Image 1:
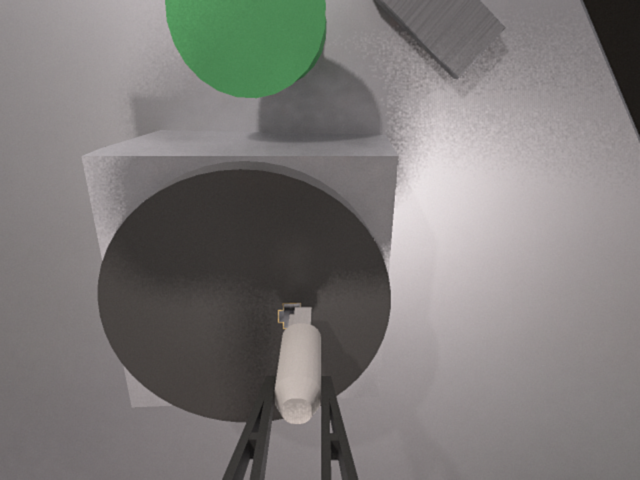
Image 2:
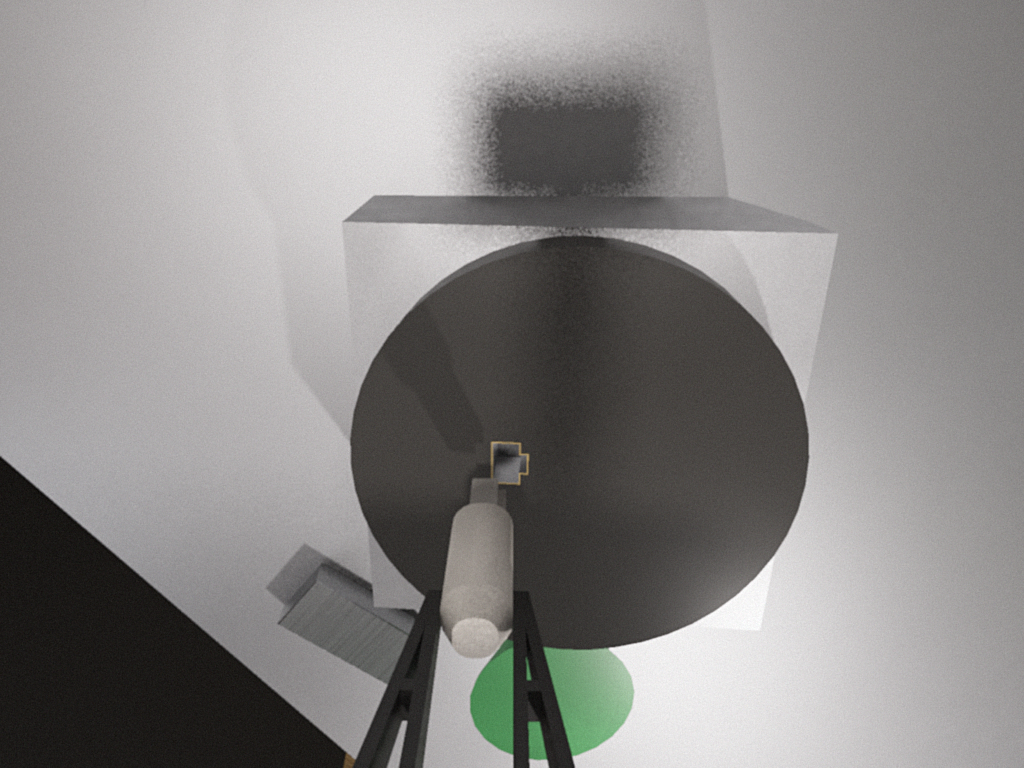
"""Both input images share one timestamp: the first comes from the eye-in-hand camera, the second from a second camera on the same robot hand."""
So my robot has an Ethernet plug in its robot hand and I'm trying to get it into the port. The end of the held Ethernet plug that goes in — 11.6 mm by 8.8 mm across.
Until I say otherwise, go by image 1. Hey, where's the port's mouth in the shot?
(292, 316)
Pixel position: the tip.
(303, 319)
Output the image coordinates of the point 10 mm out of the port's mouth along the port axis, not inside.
(292, 328)
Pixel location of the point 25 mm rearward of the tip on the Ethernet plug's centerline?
(300, 357)
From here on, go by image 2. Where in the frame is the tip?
(485, 497)
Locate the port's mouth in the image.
(505, 463)
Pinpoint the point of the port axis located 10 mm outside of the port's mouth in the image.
(502, 481)
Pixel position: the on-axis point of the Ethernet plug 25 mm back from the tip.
(481, 555)
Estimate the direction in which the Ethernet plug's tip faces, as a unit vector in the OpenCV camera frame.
[0.00, -0.38, 0.93]
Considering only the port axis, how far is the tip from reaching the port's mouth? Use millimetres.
10.4 mm
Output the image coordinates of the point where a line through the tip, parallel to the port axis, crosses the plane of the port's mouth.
(489, 477)
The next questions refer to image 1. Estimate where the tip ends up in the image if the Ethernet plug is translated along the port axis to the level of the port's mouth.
(302, 306)
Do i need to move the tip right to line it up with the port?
no
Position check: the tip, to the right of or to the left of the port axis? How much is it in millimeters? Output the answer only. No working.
4.7 mm right
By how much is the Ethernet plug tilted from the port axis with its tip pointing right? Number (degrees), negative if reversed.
4
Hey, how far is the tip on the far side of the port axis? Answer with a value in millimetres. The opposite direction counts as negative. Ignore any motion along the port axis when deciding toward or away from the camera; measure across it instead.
-4.6
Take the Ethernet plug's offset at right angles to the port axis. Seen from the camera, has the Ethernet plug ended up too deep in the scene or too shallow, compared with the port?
Too shallow
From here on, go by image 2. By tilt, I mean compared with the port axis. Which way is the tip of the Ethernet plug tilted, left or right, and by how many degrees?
Left, 4 degrees
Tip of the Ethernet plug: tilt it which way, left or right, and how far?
4° to the right
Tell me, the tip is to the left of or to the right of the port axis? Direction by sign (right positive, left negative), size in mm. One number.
-3.8
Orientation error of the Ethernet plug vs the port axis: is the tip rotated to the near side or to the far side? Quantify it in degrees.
1 deg to the far side
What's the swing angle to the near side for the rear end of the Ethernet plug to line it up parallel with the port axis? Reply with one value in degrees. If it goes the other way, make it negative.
-1
